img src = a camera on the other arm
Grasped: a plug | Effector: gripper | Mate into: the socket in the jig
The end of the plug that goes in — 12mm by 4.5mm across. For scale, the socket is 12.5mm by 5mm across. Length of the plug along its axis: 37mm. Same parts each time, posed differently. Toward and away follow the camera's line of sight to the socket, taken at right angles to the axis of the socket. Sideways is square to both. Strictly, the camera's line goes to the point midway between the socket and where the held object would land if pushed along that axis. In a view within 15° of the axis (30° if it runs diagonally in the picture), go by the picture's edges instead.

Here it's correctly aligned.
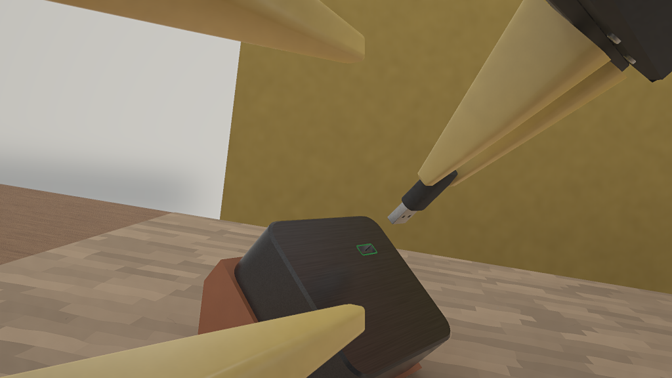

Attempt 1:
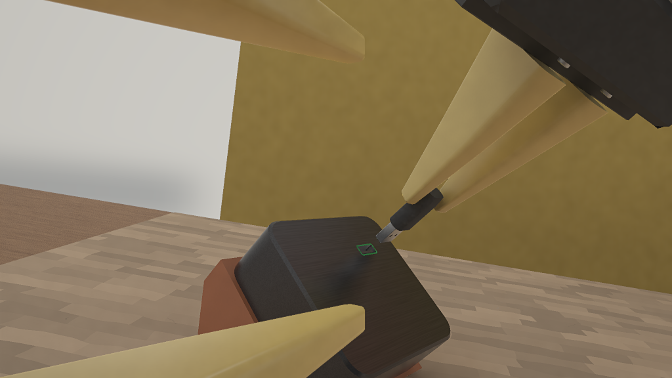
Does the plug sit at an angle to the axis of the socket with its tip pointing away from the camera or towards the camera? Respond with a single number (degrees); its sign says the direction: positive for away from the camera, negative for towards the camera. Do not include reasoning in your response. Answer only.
-3
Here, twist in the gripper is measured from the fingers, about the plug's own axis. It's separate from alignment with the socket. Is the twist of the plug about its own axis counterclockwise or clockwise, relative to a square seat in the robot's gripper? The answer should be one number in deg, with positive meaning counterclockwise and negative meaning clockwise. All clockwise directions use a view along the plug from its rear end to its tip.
21
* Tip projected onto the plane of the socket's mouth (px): (373, 248)

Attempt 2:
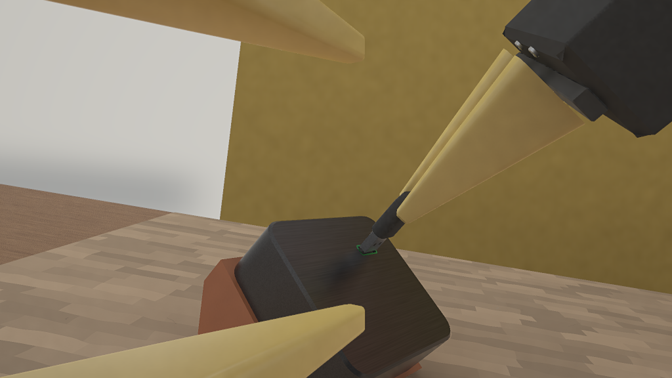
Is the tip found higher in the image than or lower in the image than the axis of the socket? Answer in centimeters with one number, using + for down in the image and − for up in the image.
-0.01
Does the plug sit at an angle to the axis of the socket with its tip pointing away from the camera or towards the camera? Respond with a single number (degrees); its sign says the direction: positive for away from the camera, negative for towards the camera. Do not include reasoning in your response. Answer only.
-2
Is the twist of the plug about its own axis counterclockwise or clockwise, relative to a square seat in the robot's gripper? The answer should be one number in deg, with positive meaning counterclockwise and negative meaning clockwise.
-30
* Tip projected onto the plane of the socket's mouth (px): (366, 249)

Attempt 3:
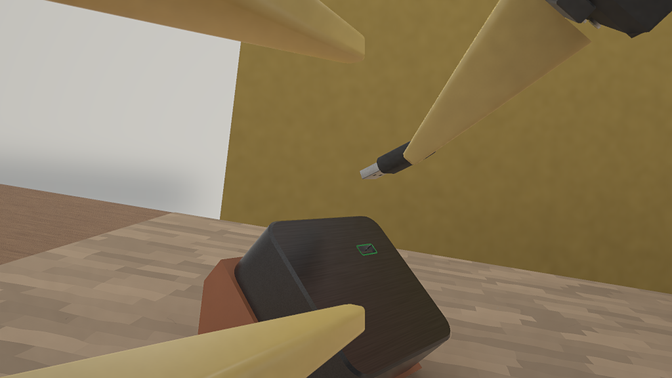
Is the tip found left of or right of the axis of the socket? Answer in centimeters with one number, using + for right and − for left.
-2.59
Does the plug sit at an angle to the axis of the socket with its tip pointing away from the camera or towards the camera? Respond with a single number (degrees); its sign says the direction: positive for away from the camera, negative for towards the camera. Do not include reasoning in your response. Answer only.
8
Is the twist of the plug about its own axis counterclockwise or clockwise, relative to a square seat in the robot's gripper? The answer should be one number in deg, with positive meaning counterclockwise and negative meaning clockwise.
-26
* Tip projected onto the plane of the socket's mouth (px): (338, 207)

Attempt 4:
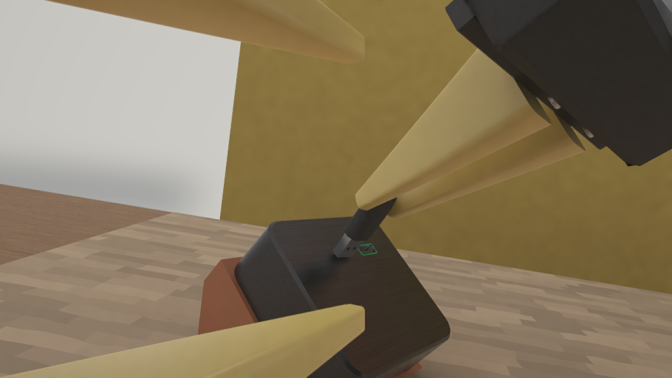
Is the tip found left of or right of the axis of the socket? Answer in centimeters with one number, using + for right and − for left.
-0.70
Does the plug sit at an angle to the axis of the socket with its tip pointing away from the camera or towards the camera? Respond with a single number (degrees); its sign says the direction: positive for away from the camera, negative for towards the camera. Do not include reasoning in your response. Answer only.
-8
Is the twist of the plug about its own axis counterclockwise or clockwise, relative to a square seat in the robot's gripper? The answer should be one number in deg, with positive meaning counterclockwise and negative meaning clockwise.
11
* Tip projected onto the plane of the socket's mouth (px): (340, 255)

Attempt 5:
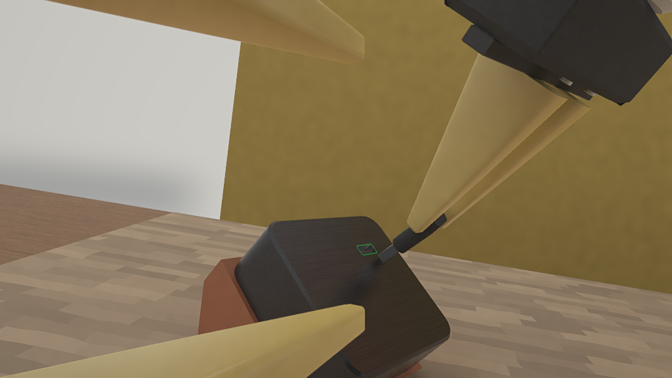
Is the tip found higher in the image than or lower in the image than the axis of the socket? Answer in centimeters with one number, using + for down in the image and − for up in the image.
0.85
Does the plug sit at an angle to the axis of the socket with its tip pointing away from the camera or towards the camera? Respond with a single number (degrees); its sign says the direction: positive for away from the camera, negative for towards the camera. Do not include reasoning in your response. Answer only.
4
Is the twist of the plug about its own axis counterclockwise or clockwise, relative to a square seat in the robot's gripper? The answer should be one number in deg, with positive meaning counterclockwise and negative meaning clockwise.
15
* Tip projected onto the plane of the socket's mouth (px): (380, 259)

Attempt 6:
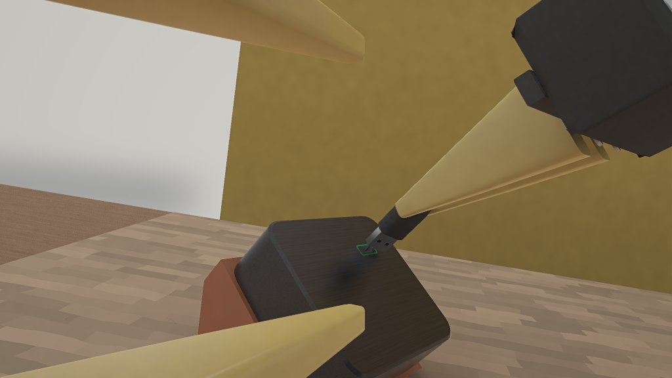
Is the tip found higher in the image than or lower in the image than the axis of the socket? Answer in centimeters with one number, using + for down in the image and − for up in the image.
0.18
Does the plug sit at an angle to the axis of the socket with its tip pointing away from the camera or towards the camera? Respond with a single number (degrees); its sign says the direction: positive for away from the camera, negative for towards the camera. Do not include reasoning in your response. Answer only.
0
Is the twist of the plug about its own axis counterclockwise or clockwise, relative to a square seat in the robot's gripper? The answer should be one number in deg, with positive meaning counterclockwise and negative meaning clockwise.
-28
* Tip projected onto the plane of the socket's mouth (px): (371, 249)

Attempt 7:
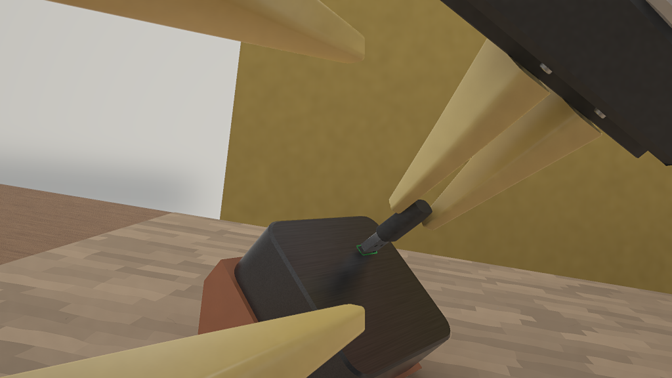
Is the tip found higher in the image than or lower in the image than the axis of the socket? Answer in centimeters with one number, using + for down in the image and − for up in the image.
0.00
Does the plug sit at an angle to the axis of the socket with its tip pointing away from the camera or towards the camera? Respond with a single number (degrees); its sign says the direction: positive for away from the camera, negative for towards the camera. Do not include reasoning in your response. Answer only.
-1
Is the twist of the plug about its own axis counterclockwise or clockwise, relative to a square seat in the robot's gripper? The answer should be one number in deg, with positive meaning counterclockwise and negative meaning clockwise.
31
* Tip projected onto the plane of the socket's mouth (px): (365, 250)
